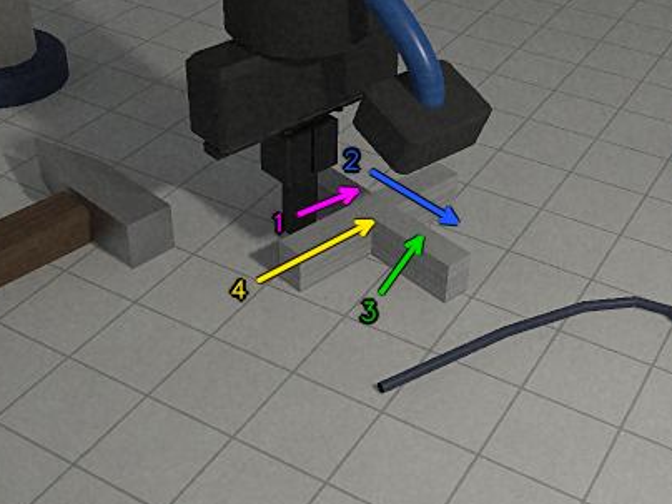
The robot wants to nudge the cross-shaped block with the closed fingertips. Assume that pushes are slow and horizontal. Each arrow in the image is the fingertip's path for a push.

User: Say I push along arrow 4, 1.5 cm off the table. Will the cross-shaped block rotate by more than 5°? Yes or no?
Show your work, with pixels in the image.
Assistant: The push goes from (259, 280) to (371, 222).
In the image, it goes mostly right.
The center of mass is at (372, 223).
The push's line passes through the center of mass.
Pushing right, through the center of mass, slides it with almost no turn.
Answer: No
